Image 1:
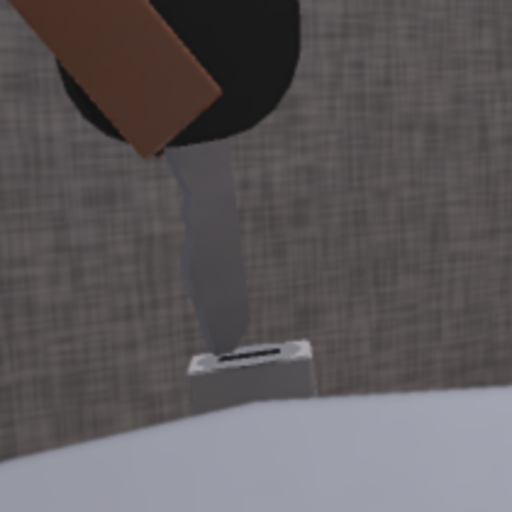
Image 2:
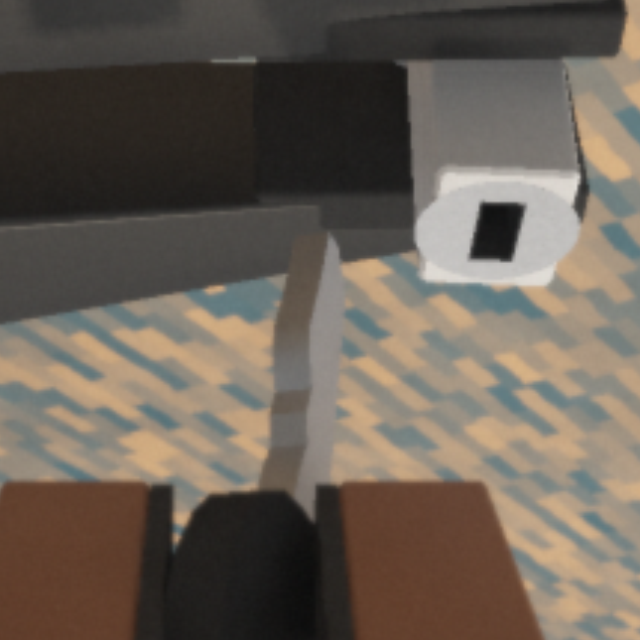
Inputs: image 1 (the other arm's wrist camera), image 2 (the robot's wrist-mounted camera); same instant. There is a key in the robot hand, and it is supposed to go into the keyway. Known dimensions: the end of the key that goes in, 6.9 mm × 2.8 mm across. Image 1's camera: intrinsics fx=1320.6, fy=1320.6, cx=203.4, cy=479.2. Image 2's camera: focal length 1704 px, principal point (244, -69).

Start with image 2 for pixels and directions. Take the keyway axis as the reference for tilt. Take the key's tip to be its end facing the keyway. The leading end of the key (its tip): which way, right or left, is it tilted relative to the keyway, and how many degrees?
Right, 5°
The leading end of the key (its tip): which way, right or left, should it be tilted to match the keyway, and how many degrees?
Left, 5°
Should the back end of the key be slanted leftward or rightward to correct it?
It should be slanted rightward.
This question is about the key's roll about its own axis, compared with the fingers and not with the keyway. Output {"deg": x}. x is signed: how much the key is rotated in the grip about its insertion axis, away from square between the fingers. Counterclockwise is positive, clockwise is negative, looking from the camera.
{"deg": 21}
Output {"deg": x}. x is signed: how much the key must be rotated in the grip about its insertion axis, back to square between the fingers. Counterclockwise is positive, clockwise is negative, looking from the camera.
{"deg": -21}
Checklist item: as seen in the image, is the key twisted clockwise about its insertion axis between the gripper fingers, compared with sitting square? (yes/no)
No
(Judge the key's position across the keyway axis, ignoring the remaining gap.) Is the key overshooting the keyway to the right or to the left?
left
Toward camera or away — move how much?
4.2 mm away from the camera.
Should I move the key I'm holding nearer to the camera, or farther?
I should move it farther.
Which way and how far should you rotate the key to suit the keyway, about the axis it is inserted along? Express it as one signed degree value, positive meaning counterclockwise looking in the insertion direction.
-23°
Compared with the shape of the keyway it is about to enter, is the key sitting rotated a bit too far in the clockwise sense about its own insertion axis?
No
